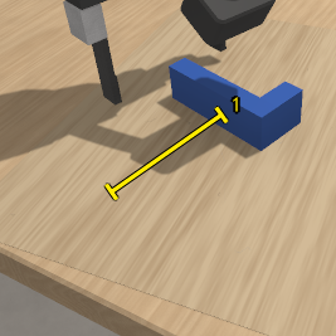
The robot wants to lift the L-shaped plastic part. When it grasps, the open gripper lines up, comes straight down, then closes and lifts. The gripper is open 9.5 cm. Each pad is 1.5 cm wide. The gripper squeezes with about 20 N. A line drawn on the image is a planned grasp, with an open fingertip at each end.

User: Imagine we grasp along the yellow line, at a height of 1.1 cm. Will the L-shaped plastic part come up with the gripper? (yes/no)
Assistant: no
